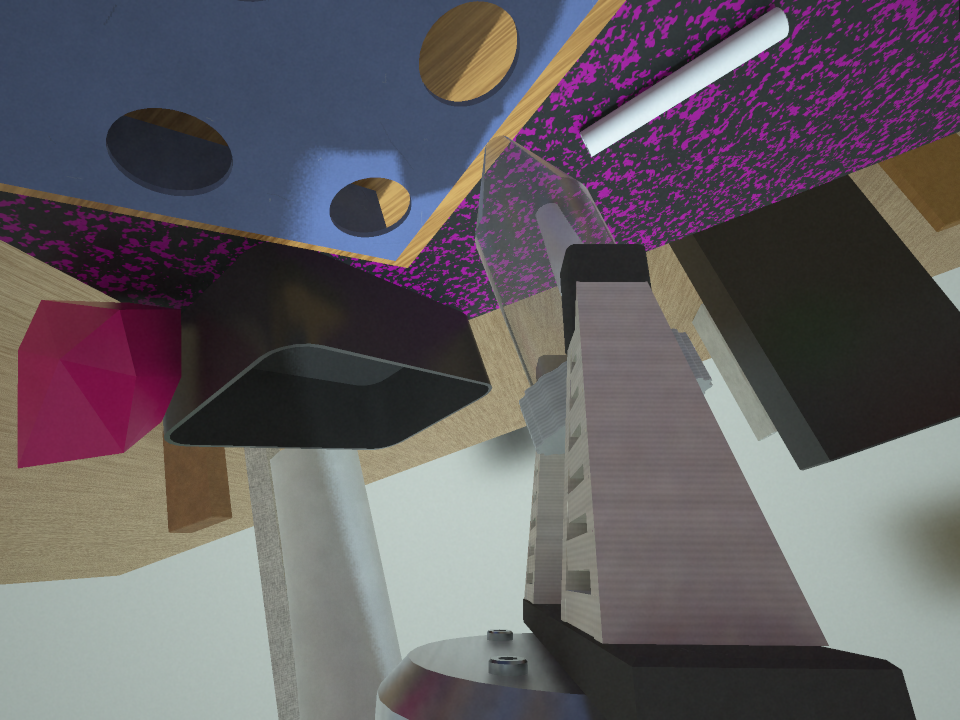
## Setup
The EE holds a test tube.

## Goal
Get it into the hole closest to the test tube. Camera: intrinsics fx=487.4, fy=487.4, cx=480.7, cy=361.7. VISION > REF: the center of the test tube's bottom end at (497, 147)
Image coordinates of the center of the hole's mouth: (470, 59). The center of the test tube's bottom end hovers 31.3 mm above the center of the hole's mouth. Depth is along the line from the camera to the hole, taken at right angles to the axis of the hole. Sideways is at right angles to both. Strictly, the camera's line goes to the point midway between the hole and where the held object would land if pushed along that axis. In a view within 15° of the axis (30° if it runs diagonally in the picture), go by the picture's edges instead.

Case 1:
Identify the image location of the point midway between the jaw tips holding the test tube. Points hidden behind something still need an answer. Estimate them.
(578, 321)
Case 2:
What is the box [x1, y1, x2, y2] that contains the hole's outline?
[419, 1, 519, 106]
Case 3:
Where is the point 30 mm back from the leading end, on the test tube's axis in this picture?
(541, 243)
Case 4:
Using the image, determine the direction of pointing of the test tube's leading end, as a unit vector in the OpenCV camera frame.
[-0.31, -0.87, 0.38]
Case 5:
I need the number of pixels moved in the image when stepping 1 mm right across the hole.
3.9
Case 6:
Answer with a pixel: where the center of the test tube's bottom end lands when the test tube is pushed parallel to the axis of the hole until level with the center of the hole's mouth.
(460, 65)
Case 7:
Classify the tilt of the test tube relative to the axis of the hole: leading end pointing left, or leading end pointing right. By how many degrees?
0°
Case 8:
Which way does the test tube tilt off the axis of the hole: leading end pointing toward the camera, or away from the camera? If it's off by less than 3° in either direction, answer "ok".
ok
